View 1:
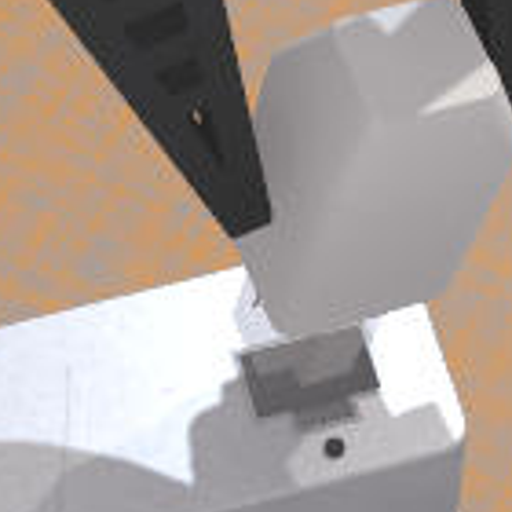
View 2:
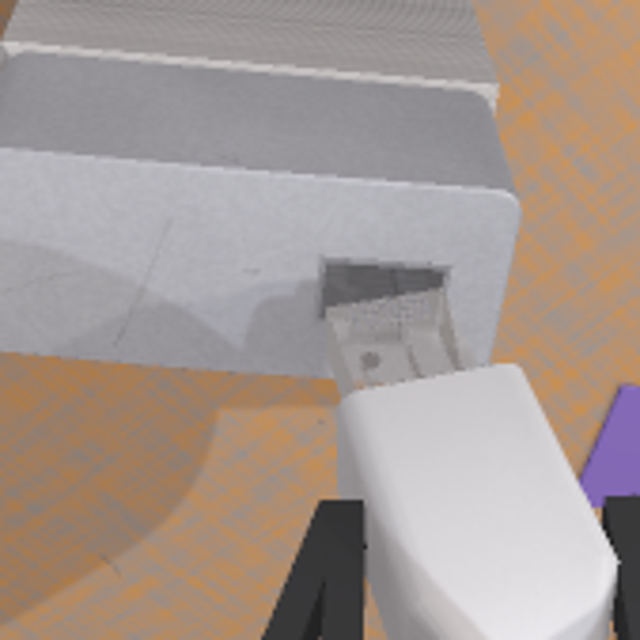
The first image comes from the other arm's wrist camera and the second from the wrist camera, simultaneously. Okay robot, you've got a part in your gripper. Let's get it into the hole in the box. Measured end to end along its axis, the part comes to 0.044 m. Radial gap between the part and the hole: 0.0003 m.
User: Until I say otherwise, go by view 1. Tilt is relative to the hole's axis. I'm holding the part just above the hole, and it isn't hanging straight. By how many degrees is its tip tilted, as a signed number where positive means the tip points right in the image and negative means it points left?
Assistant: -12.6°
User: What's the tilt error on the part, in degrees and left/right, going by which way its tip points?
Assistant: 12.6° left
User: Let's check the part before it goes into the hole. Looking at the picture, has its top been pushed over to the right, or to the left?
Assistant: Right
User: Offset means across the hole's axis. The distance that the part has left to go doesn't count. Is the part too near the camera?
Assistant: No
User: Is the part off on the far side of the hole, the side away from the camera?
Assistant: Yes
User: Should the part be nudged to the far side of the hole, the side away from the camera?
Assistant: No
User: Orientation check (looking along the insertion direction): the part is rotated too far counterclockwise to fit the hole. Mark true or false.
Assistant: True
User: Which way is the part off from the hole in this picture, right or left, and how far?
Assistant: Left, 0.6 mm
